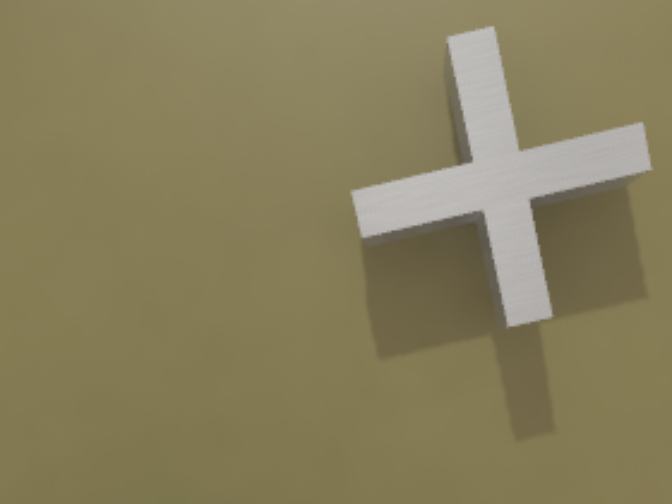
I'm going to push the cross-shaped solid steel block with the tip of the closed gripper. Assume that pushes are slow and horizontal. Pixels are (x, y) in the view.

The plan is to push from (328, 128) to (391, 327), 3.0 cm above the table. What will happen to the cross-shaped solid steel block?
It slides, and turns counterclockwise by about 45° (seen from above).
